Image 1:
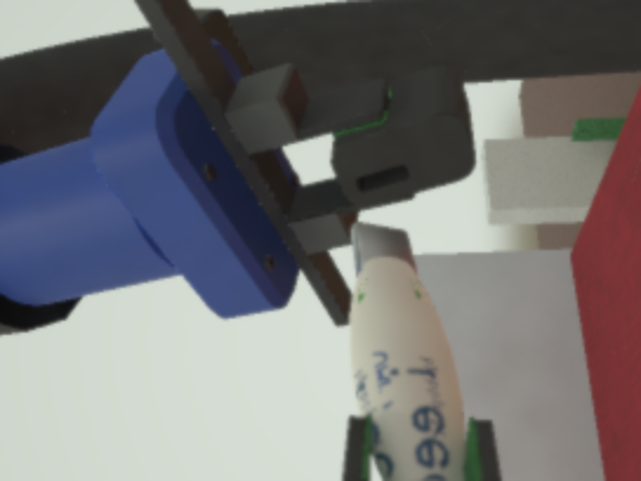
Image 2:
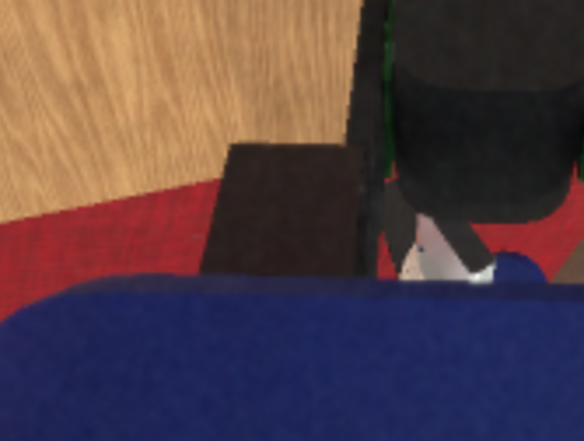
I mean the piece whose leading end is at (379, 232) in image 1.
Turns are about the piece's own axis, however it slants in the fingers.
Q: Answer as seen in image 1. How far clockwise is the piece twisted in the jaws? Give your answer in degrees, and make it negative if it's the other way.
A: +16

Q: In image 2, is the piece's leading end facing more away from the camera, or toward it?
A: toward

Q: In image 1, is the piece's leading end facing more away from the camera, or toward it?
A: away
